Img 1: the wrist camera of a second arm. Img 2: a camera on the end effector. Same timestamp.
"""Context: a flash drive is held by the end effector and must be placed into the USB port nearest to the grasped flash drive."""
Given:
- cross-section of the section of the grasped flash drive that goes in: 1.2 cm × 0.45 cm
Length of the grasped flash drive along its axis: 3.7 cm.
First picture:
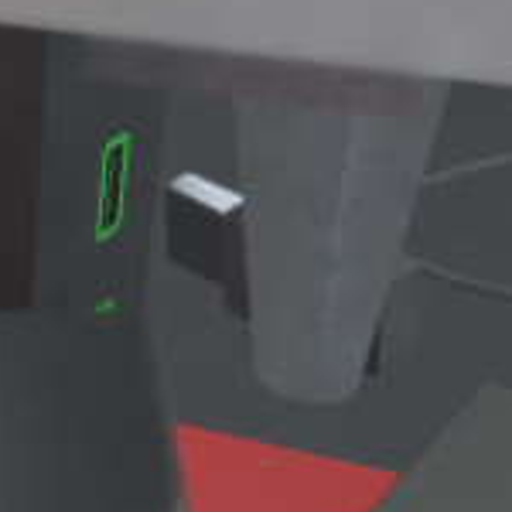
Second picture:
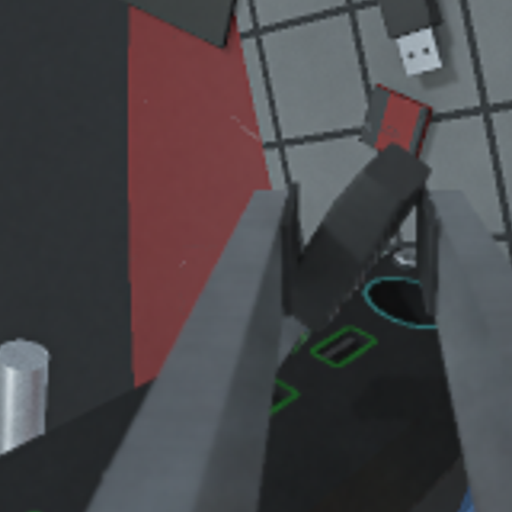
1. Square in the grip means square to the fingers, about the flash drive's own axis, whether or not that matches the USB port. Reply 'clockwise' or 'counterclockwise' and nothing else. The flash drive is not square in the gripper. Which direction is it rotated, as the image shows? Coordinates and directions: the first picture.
clockwise
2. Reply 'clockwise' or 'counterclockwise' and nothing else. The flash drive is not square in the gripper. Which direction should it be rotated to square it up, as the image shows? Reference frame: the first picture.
counterclockwise
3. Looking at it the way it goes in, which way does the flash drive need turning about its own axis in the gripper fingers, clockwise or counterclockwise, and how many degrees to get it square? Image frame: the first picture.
25° counterclockwise
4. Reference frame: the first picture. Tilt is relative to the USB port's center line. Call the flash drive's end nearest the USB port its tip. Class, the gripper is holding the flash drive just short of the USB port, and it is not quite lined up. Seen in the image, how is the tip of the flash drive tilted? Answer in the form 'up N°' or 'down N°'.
up 8°
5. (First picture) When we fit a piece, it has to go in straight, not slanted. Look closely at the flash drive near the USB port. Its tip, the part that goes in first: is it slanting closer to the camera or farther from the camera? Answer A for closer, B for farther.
B
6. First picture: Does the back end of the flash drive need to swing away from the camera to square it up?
Yes
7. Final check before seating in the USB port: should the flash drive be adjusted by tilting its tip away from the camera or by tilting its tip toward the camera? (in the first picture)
It should be adjusted by tilting its tip 16° toward the camera.
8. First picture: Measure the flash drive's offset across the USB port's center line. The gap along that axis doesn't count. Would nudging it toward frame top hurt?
No
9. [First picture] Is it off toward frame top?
No
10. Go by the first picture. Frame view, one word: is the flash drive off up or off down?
down
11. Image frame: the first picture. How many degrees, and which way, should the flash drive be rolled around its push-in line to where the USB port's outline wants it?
12° clockwise.
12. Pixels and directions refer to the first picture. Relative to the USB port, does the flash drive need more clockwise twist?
Yes.
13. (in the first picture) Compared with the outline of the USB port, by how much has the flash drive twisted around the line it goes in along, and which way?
Anticlockwise, 12°.
